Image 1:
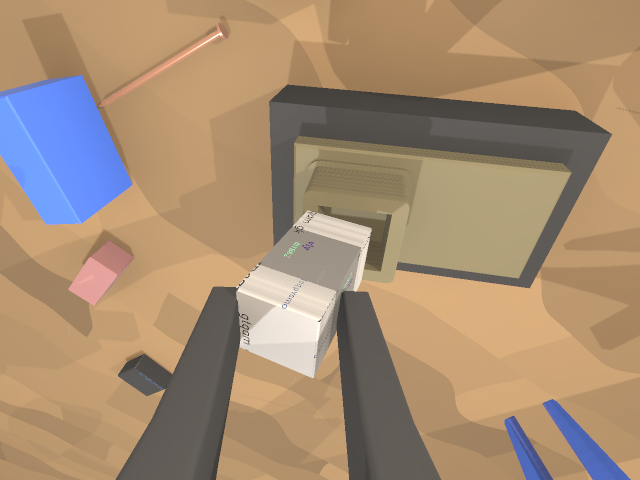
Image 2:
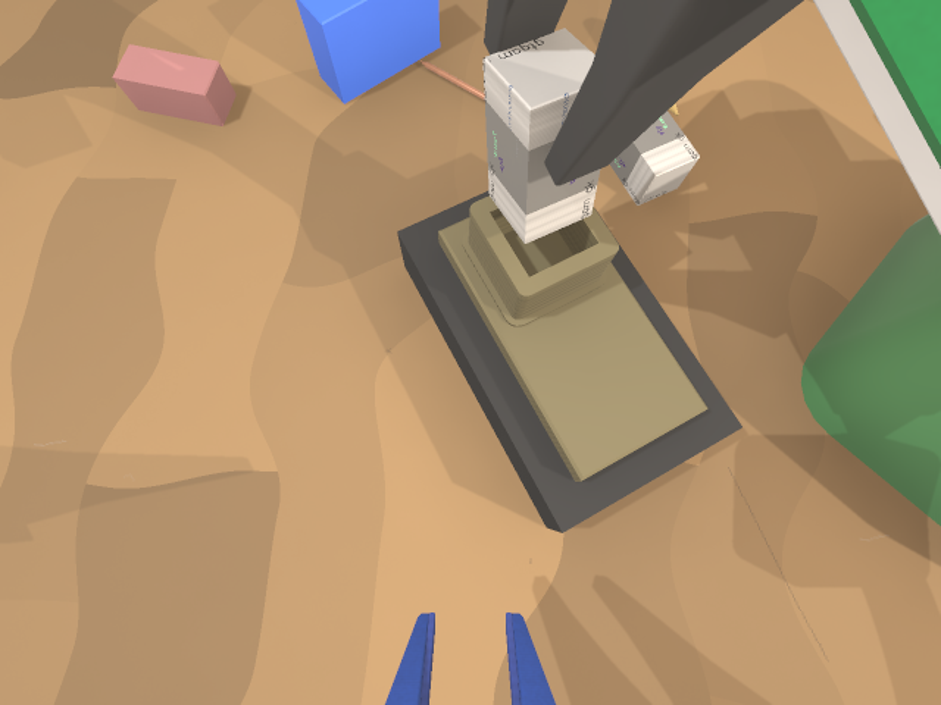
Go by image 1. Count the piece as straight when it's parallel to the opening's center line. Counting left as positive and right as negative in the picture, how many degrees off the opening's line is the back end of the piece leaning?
14°
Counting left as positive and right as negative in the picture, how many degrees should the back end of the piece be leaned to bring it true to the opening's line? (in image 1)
-14°
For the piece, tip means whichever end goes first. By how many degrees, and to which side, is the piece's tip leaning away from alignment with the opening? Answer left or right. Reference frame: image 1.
14 degrees, right
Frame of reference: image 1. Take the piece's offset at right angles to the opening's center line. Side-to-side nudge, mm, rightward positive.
4.6 mm
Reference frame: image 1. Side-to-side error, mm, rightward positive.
-4.6 mm
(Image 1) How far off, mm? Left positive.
4.6 mm
